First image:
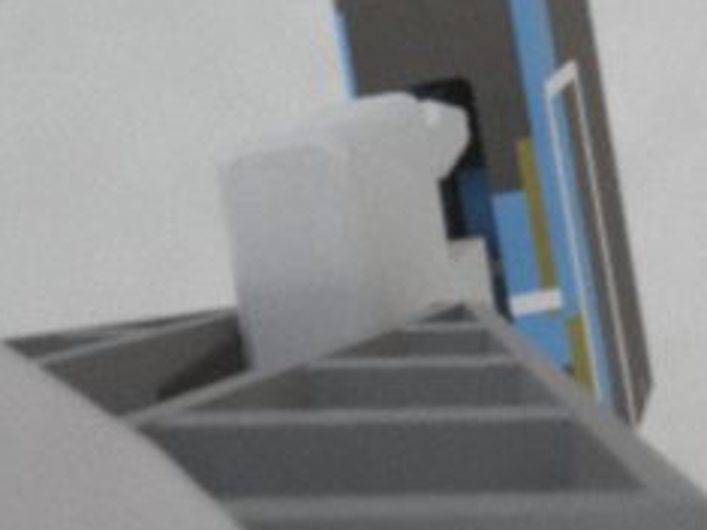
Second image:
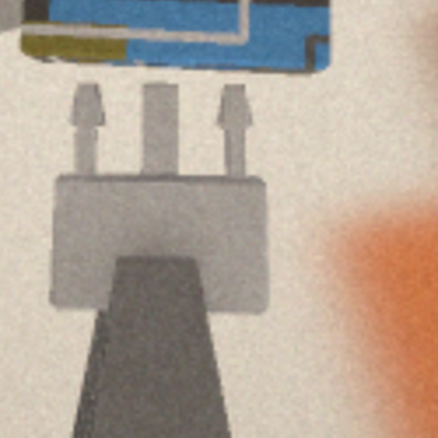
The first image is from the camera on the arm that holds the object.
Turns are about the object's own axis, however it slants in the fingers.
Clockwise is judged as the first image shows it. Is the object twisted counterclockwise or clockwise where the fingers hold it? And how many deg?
8.5° counterclockwise

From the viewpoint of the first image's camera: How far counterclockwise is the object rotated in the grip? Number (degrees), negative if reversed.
8.5
